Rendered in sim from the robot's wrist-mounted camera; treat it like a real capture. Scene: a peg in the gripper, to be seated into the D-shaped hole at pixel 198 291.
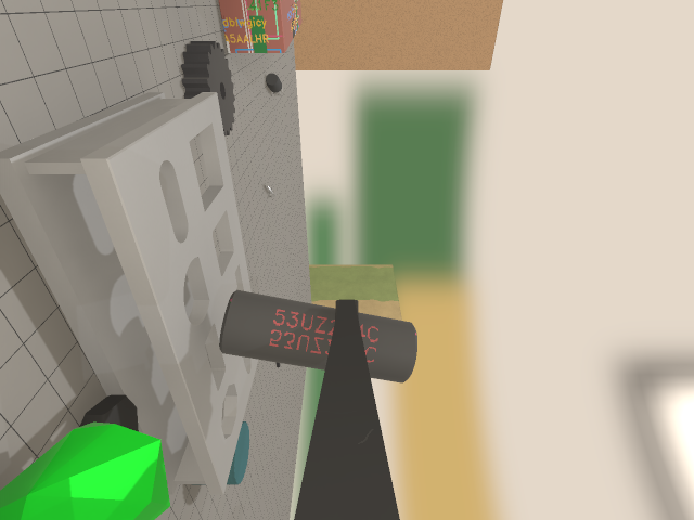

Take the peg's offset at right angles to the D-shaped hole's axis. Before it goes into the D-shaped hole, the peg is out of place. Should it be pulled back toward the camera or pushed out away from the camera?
Pulled back

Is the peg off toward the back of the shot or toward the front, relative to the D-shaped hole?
Toward the back

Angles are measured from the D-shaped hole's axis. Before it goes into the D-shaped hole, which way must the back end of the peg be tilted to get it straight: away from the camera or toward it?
The back end must be tilted 9° toward the camera.

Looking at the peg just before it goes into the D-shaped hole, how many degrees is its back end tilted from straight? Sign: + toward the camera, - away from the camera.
-9°

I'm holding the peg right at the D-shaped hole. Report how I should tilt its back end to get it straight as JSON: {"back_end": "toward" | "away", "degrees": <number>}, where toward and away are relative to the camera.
{"back_end": "toward", "degrees": 9}

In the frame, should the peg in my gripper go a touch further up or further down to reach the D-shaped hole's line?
up

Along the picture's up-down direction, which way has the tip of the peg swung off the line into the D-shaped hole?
Upward
